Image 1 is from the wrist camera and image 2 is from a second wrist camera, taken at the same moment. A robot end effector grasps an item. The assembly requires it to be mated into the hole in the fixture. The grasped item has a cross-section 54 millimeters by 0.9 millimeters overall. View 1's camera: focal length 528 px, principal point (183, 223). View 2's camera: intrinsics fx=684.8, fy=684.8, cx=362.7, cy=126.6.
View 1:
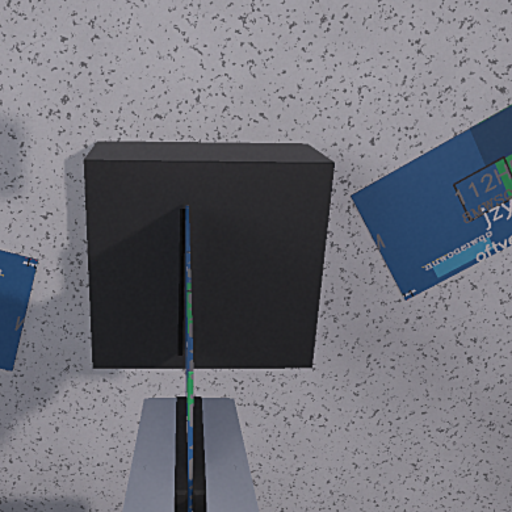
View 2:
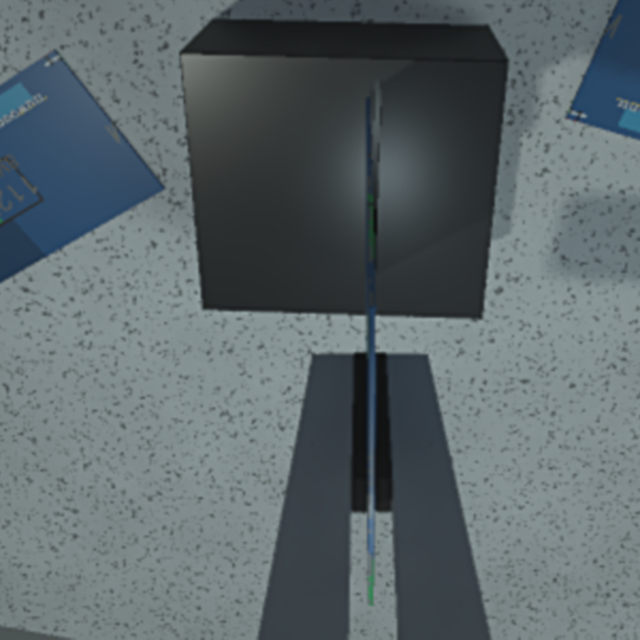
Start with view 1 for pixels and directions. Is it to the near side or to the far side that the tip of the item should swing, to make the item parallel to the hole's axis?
Far side

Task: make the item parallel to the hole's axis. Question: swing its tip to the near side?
No

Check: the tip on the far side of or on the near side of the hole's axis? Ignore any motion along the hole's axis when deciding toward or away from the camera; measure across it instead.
Near side

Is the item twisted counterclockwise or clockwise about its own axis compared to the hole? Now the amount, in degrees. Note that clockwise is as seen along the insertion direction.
1° counterclockwise

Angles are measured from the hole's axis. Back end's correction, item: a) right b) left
a

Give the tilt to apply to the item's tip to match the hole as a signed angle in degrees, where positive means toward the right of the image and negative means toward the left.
-2°
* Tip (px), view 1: (187, 282)
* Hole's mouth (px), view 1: (181, 285)
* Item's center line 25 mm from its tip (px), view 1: (187, 321)
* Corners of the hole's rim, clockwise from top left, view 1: (180, 210), (185, 210), (182, 354), (177, 354)
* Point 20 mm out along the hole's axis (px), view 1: (183, 314)
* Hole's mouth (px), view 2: (375, 180)
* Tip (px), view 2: (367, 196)
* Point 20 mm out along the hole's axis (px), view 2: (374, 219)
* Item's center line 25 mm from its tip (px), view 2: (368, 246)
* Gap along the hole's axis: 3.3 mm
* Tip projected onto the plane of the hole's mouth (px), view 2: (368, 190)
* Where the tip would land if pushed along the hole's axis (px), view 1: (186, 277)

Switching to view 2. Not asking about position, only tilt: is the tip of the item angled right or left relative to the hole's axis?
Left

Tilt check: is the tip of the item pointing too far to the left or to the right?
left
